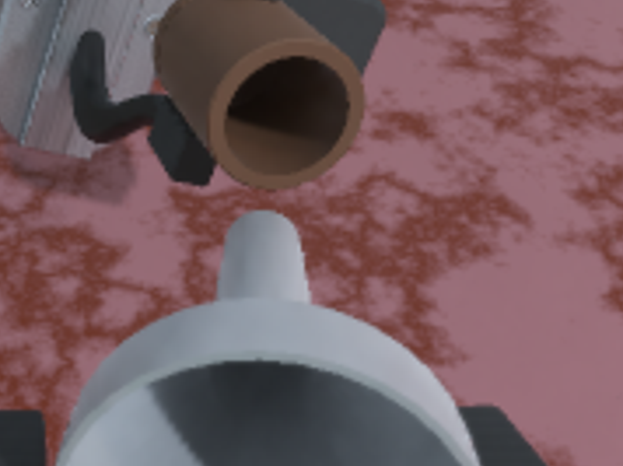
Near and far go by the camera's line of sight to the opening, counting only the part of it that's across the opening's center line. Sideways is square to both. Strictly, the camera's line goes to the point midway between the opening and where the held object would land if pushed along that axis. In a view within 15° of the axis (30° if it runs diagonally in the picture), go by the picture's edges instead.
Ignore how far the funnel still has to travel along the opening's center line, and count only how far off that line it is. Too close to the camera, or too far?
Too far.
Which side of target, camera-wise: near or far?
Far.
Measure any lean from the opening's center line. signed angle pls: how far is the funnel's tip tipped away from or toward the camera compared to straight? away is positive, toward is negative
+19°
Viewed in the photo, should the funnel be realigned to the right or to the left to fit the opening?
Right
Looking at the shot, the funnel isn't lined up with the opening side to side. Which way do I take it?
Right
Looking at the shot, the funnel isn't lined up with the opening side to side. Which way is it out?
Left
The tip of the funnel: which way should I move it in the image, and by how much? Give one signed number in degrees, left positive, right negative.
10°
